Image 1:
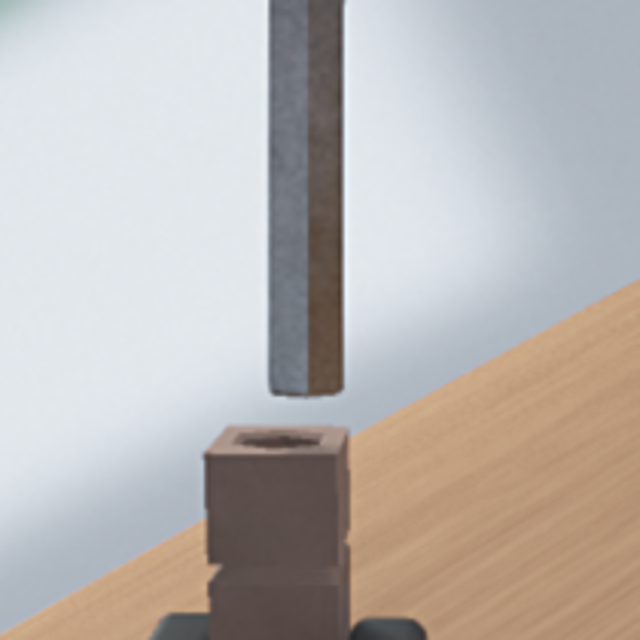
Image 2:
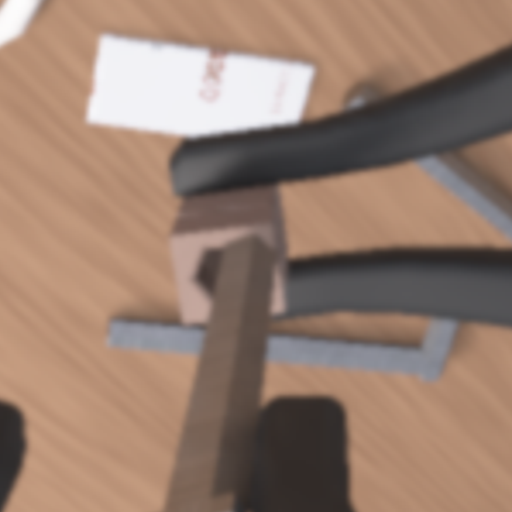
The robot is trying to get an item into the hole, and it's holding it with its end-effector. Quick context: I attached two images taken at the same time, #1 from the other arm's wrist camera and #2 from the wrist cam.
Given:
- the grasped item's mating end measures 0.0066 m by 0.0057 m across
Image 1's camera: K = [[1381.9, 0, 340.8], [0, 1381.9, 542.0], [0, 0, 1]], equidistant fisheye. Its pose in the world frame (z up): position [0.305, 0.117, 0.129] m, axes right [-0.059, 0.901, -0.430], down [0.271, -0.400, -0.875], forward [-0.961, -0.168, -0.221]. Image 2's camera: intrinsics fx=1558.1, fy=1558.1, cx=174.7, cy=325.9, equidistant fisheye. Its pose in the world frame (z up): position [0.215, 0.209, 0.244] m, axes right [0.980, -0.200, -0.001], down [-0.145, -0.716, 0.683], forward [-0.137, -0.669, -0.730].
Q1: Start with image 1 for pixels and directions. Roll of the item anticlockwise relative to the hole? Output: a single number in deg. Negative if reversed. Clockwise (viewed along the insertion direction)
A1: 10

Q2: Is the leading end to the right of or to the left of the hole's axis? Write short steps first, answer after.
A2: Leading end at (305, 392), hole at (279, 438)
Gap along the axis ≈ 4.3 mm
Pushed straight in, it lands at (305, 446)
Its miss has a component of 26.0 px to the right
Scale that way ≈ 12.71 px/mm
Offset = 26.0 / 12.71 = 2.0 mm
Answer: Right

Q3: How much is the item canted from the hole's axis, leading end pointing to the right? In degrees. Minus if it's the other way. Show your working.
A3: Leading end at (305, 392)
20 mm back along its center line: (304, 131)
If it were straight, that would be at (302, 131)
The difference has a component of 2.5 px to the right
At about 13.35 px/mm, that's 2.5 / 13.35 = 0.2 mm
Its back end leans asin(0.2 / 20) = 1° that way, so its leading end points to the left
Answer: -1

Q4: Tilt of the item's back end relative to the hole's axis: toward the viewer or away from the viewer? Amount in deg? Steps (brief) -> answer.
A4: If it were straight, the item would be seen about 81° from end-on
It's seen about 81° from end-on
Its back end leans 81 - 81 = 0°
Answer: 0 deg

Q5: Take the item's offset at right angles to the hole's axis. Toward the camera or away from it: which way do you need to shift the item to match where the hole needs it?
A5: Away

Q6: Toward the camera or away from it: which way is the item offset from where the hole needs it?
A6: Toward
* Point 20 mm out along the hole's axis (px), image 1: (276, 187)
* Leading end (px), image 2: (248, 261)
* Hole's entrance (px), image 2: (226, 274)
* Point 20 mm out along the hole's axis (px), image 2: (215, 332)
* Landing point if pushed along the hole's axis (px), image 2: (250, 250)
